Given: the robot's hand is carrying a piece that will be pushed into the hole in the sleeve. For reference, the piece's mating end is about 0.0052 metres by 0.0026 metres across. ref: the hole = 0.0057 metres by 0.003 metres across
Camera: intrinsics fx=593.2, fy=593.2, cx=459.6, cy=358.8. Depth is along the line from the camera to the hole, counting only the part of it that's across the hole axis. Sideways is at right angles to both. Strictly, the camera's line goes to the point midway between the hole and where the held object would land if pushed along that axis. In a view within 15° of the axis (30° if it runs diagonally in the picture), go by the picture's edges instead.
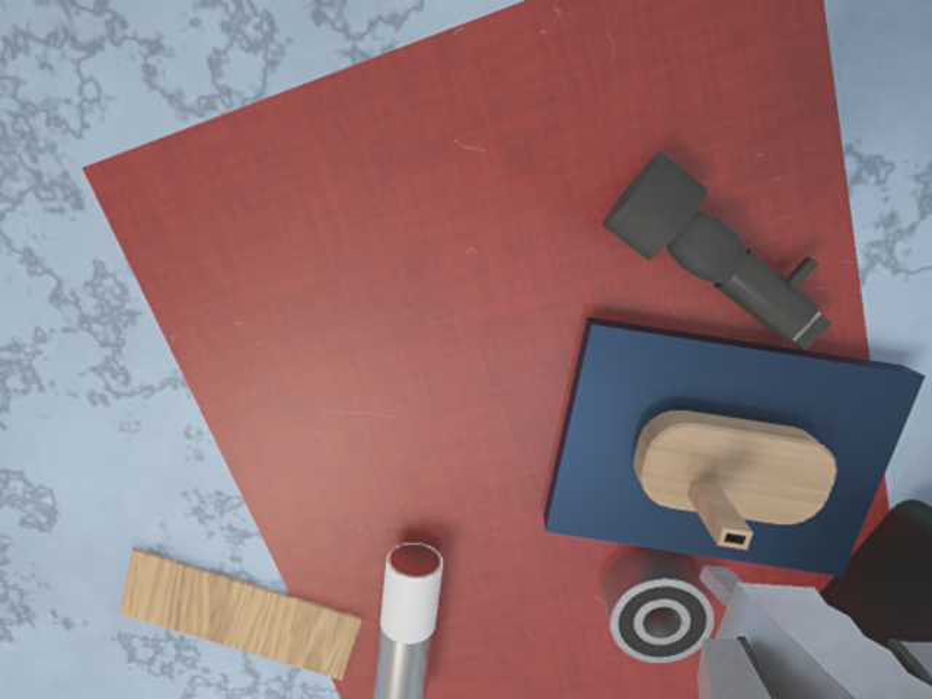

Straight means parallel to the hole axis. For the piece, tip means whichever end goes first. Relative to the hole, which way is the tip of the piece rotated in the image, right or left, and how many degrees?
Left, 13 degrees

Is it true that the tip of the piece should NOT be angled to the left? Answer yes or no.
yes

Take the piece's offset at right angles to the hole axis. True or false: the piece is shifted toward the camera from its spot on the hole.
True

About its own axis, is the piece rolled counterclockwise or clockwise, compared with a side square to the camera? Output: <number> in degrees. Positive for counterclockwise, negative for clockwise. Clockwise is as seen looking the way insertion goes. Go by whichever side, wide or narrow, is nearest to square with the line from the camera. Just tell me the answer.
33

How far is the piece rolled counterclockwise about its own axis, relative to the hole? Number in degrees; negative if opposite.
-5

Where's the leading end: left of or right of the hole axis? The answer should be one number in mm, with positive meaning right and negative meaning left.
-8.0

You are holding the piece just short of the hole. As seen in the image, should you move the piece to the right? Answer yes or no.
Yes

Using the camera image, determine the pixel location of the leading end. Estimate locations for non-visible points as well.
[711, 571]

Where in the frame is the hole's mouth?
[735, 538]

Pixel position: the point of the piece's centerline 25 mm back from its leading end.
[820, 681]

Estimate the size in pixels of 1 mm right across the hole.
3.7

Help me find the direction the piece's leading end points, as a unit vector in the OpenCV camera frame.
[-0.22, -0.28, 0.93]

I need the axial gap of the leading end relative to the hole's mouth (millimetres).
54.6 mm

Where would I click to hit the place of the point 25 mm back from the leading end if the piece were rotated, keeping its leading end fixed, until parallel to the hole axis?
[776, 687]
